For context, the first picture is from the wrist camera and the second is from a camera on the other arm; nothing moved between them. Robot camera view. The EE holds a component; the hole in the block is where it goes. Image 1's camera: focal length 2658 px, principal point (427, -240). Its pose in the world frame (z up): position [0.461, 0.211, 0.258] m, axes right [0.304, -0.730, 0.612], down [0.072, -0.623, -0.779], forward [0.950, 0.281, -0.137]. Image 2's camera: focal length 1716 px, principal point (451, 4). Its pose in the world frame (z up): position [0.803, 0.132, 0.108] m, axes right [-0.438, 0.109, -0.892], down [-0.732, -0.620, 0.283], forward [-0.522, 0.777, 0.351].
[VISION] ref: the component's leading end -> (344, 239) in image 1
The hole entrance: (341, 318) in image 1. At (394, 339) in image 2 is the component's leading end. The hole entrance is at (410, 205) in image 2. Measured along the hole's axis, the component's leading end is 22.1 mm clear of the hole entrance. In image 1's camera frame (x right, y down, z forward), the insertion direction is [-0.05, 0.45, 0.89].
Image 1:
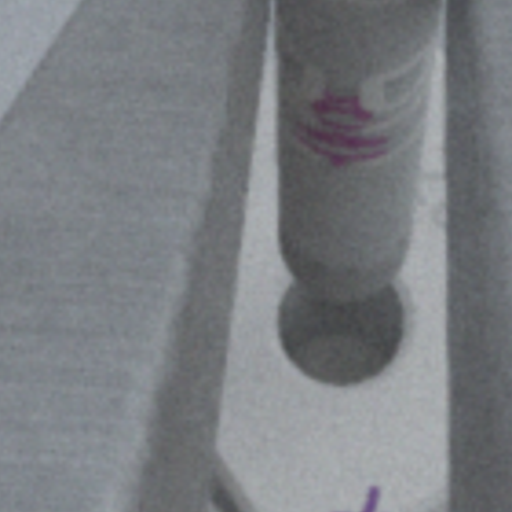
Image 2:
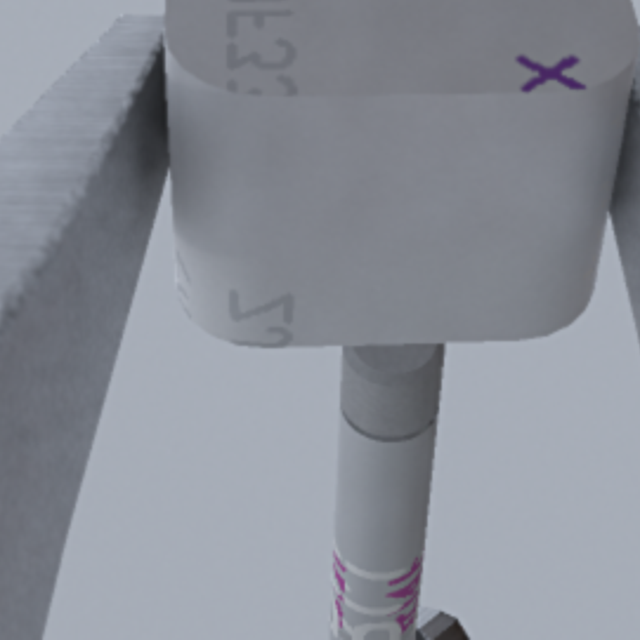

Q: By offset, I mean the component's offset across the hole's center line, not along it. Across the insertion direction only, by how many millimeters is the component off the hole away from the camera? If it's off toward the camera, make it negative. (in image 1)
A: +1 mm
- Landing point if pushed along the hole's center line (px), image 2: (405, 199)
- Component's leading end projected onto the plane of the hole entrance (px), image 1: (340, 309)
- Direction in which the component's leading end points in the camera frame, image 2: [0.07, -0.78, -0.63]
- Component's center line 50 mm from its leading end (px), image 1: (356, 28)
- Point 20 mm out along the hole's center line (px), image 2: (399, 333)
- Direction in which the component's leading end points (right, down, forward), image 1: [-0.05, 0.45, 0.89]
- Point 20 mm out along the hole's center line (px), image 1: (344, 256)
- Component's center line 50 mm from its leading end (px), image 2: (375, 593)
